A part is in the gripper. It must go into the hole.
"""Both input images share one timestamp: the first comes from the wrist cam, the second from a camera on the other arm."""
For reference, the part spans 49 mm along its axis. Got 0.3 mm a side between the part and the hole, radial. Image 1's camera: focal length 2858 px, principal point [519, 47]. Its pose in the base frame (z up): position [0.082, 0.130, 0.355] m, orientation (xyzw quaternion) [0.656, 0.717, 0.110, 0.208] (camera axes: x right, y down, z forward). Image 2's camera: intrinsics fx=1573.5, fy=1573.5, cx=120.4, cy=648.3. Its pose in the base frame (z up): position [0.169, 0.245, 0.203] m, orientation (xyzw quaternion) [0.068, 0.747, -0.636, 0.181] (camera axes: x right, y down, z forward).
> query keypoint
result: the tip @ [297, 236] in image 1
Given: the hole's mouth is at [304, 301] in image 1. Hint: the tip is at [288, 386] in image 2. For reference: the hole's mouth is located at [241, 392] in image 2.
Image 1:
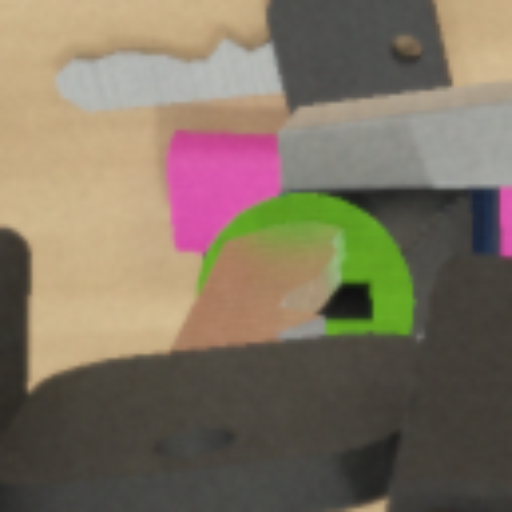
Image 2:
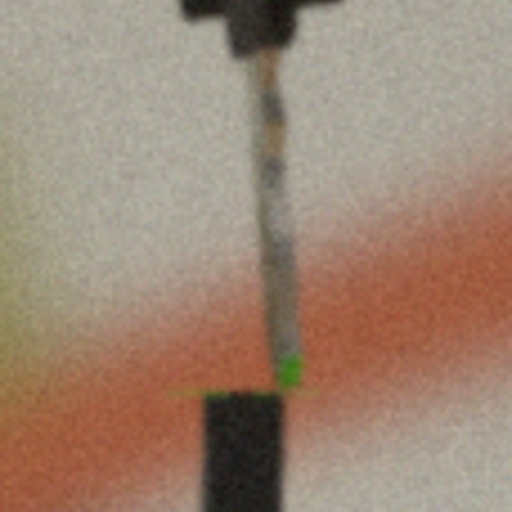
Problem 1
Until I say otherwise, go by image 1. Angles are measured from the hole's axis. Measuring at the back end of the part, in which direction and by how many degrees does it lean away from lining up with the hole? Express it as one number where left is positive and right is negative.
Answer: -5°

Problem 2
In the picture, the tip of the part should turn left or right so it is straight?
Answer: right

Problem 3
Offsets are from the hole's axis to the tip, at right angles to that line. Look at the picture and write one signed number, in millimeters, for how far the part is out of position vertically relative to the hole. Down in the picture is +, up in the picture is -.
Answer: -4 mm

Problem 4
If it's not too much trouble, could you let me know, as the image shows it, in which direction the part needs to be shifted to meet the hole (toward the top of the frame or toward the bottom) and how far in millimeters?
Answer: Toward the bottom of the frame, 4 mm

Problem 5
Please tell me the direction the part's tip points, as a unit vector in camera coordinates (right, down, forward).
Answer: [0.03, -0.18, 0.98]

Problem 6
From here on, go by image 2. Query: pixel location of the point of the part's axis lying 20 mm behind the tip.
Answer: [270, 160]

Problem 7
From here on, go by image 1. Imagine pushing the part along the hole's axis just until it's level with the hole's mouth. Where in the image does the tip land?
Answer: [299, 235]

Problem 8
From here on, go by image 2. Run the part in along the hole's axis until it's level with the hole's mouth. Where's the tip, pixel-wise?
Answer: [288, 392]

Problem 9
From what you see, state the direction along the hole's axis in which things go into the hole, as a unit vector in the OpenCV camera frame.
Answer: [0.00, 0.98, 0.18]

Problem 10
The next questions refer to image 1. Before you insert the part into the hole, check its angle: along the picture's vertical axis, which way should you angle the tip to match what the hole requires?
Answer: Down

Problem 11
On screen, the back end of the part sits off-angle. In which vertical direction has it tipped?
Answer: Down

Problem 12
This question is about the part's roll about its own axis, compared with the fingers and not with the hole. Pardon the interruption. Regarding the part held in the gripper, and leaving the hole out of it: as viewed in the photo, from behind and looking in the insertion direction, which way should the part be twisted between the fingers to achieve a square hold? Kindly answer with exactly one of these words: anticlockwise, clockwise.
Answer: clockwise

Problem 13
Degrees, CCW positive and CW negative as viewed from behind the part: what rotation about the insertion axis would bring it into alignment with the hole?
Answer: -5°

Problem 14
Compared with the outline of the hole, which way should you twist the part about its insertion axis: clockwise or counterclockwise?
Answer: Twist it clockwise.

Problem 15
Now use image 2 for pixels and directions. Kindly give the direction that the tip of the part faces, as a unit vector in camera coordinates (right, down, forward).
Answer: [0.11, 0.96, 0.27]

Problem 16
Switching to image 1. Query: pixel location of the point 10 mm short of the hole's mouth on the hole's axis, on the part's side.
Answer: [271, 329]

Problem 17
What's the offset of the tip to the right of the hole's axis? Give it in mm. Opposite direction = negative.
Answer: 0

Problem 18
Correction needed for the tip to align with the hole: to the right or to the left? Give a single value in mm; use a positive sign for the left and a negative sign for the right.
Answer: 0

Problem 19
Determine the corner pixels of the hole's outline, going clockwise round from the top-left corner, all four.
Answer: [236, 282], [371, 281], [372, 321], [237, 321]
